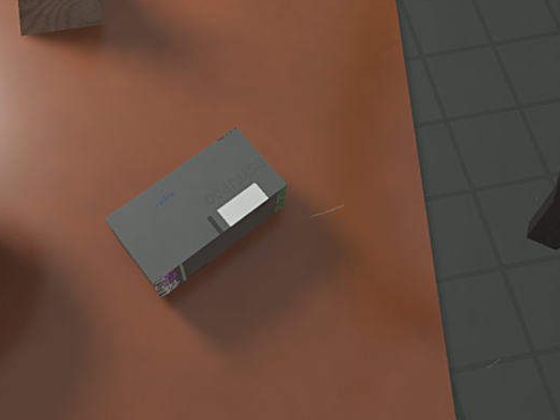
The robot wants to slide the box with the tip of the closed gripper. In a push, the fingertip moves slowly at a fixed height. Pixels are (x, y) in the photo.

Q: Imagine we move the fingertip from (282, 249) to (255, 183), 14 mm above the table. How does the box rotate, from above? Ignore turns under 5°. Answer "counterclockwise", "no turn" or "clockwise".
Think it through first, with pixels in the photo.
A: In the photo, it goes mostly up.
The center of mass is at (198, 212).
The push's line passes right of the center of mass.
Pushing up, right of the center of mass, turns it counterclockwise.
Answer: counterclockwise
